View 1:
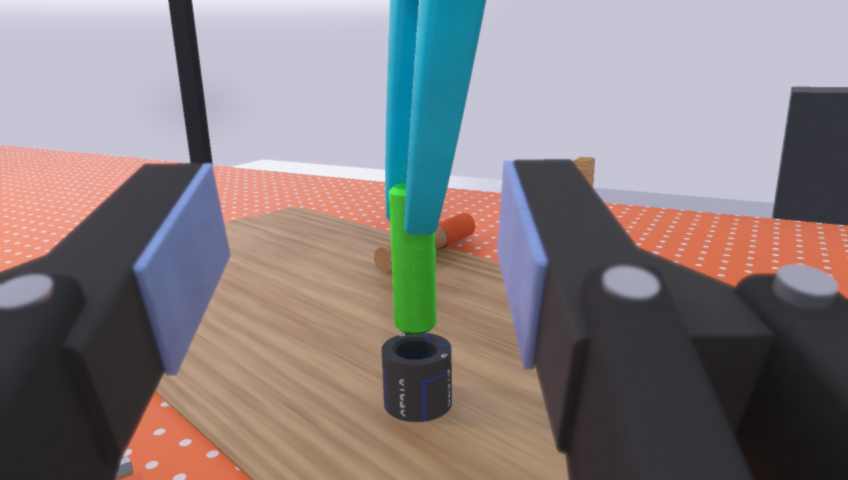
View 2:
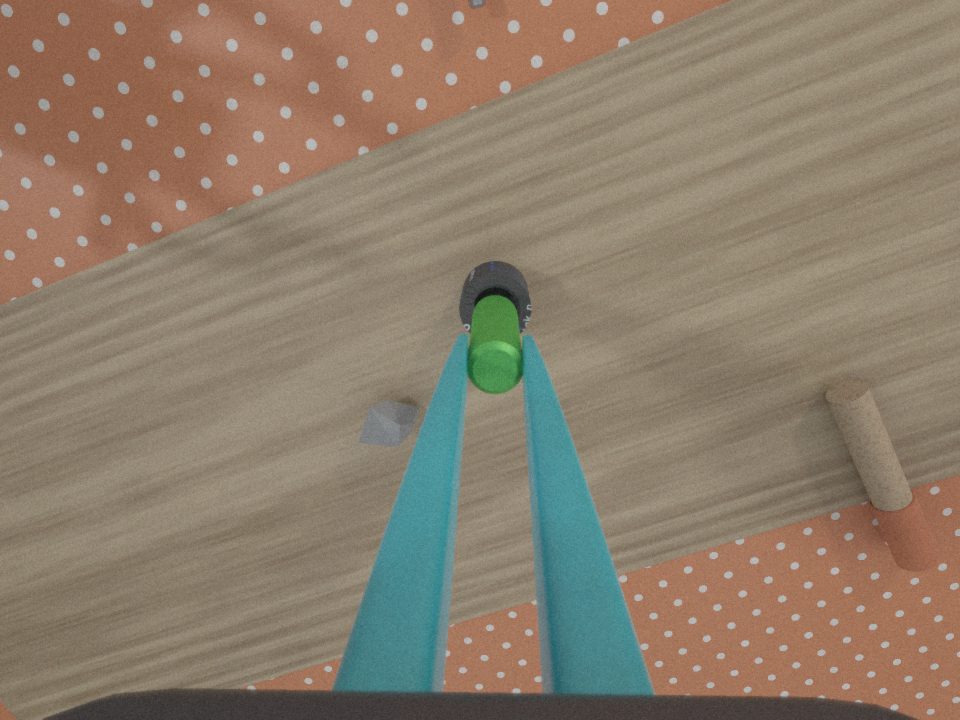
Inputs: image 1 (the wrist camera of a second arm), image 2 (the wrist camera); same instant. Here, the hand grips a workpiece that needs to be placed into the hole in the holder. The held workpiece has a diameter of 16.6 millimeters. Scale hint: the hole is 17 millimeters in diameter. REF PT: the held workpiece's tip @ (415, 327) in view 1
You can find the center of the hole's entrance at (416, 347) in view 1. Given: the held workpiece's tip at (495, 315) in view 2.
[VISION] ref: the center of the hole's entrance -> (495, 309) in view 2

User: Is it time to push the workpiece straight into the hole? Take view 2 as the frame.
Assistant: Yes. It's lined up and straight, so guide it straight in.
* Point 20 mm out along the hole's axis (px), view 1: (415, 301)
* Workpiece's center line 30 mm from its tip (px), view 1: (413, 255)
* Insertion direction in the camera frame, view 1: [0.02, 0.96, 0.29]
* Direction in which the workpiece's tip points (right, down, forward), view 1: [0.03, 0.96, 0.29]
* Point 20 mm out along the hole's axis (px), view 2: (495, 324)
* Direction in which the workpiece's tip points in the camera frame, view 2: [0.01, -0.35, 0.94]
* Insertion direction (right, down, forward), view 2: [0.01, -0.35, 0.94]
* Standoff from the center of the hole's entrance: 9 mm
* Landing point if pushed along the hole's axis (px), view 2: (495, 309)
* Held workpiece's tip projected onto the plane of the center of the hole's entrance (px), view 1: (416, 347)

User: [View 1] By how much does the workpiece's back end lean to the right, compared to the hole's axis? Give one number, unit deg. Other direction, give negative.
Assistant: 0
